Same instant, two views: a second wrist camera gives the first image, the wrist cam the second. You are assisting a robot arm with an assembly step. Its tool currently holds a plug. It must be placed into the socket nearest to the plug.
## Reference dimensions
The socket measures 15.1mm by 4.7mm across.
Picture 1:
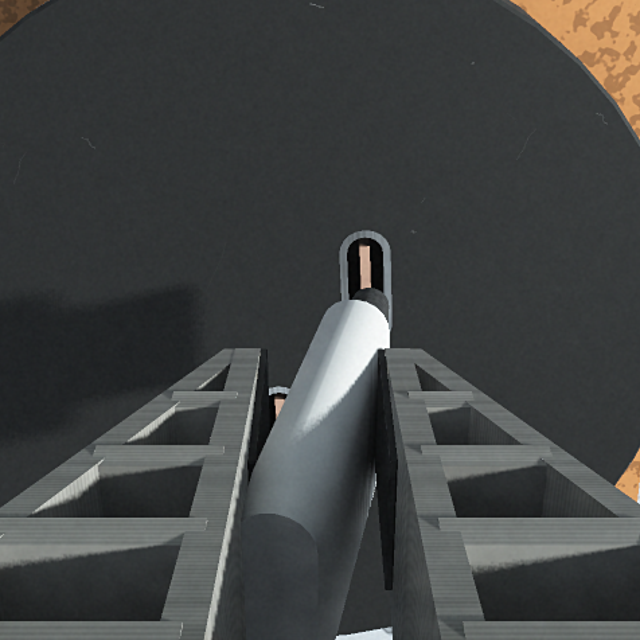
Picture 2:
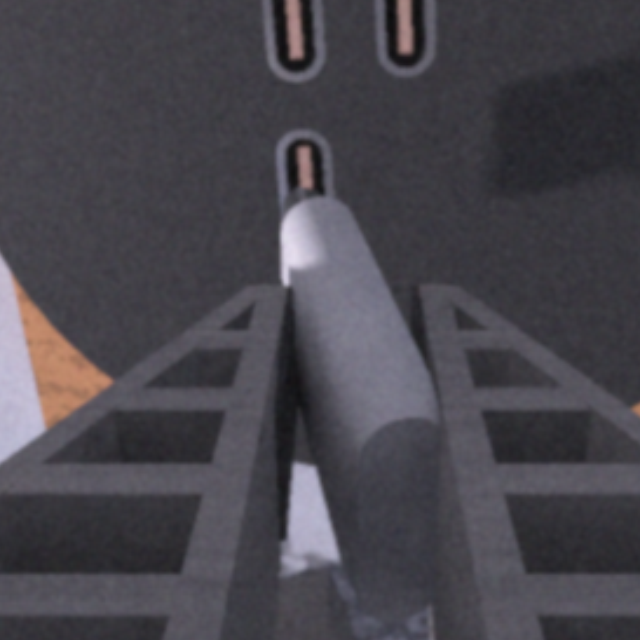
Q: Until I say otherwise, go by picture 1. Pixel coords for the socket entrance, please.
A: (366, 289)

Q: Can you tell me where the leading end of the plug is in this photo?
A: (369, 342)

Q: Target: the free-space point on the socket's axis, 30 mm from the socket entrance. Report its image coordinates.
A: (378, 421)

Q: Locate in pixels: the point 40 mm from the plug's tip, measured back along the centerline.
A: (286, 584)

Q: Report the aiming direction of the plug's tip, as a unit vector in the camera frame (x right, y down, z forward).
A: [0.21, -0.41, 0.89]

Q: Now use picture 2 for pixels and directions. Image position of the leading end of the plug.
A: (302, 246)

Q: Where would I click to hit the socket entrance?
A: (306, 194)

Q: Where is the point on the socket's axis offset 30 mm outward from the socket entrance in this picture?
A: (293, 327)

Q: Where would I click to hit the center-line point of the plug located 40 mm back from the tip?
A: (392, 496)

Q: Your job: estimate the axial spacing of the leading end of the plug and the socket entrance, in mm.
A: 14 mm

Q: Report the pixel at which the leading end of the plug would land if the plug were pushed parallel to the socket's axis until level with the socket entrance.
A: (307, 193)

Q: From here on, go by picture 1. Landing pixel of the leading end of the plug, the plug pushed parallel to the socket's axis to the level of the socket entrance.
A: (365, 289)

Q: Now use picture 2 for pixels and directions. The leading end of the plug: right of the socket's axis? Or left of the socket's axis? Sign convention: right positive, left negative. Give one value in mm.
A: 0

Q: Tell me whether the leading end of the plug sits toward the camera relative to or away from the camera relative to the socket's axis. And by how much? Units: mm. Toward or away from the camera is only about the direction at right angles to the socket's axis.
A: 0 mm

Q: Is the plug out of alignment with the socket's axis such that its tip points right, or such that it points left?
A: Left

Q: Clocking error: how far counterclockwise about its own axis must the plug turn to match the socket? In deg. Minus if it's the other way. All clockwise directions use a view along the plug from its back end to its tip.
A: 3

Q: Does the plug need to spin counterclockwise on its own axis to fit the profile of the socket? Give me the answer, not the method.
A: Yes

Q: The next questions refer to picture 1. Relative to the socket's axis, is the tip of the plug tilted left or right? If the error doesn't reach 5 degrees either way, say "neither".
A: Right

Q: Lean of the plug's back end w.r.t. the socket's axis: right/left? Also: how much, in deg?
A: Left, 12 degrees
